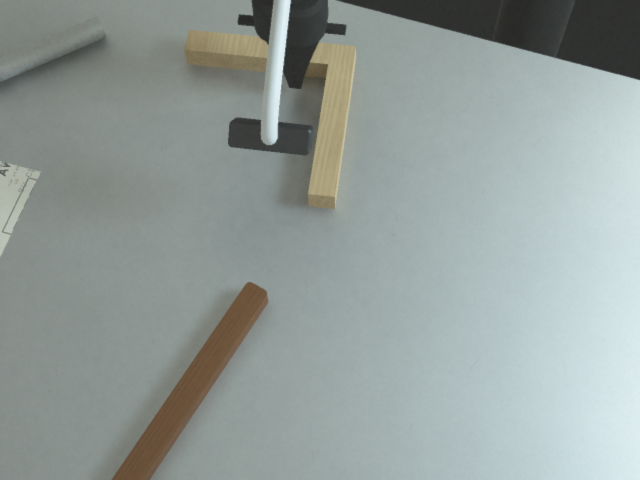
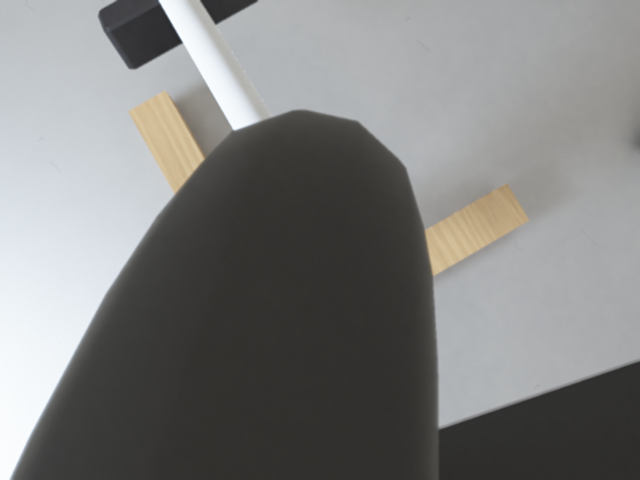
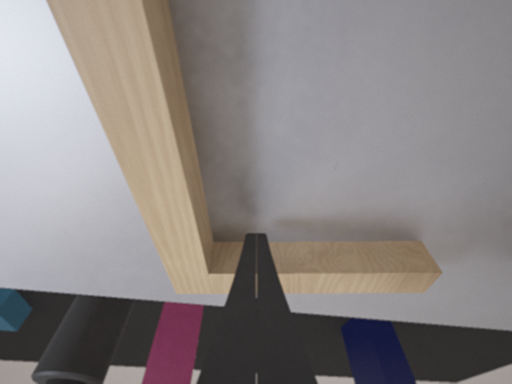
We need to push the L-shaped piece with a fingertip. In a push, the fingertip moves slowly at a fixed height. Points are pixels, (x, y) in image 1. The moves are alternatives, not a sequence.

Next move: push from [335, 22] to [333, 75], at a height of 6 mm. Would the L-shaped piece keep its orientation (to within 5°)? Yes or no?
No

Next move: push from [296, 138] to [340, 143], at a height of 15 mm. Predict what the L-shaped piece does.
It slides, and turns counterclockwise by about 10° (seen from above).

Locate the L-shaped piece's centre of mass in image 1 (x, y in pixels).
[298, 91]
